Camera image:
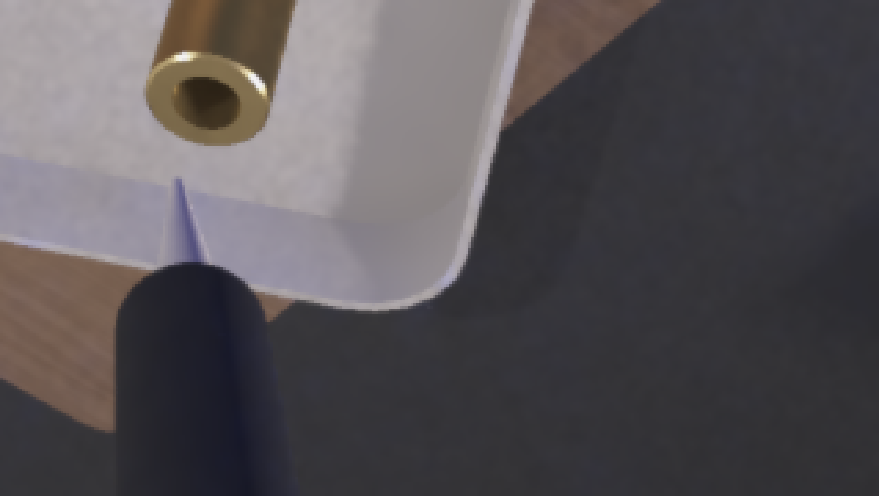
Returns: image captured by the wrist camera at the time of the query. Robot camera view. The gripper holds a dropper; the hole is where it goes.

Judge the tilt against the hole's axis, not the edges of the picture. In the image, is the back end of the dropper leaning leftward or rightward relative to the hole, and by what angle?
Rightward, 6°
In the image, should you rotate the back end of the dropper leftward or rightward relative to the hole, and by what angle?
Leftward, 6°
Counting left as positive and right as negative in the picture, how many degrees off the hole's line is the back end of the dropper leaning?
-6°
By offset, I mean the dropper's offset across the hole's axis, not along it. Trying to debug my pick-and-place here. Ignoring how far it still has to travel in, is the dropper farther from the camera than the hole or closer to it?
Closer
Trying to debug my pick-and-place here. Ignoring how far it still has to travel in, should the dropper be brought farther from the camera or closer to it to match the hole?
Farther
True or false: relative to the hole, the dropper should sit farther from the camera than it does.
True
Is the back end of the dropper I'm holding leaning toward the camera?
Yes.
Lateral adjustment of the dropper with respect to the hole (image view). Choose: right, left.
Right
